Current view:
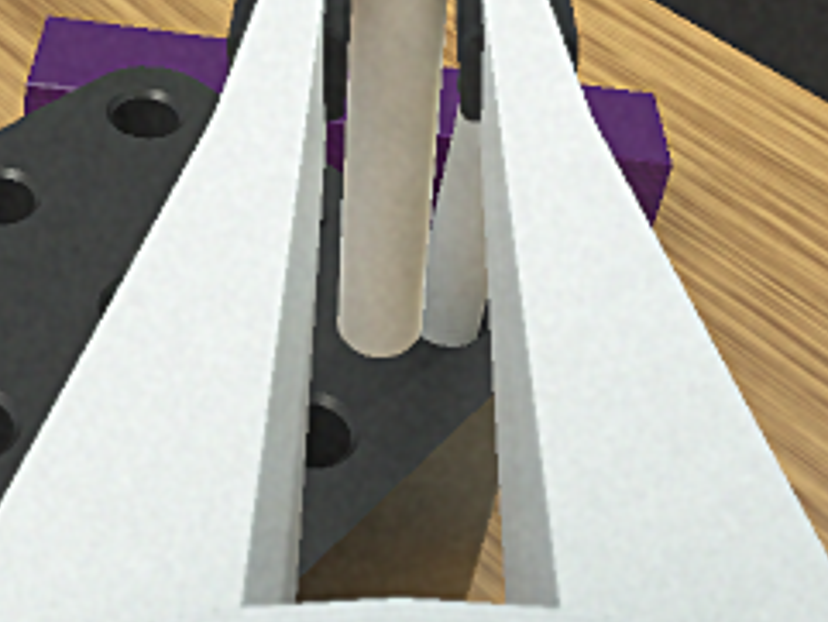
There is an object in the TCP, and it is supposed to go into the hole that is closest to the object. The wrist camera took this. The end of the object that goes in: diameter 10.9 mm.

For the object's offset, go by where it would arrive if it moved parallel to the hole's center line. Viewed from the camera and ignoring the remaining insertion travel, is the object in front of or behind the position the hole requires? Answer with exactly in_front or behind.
in_front
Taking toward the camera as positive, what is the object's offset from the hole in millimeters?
8 mm
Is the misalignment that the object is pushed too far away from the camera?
No
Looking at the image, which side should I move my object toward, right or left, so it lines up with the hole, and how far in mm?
Left, 6 mm
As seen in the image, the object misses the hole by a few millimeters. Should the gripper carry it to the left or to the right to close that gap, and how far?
To the left, 6 mm
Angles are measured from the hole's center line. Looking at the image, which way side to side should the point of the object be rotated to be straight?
Left
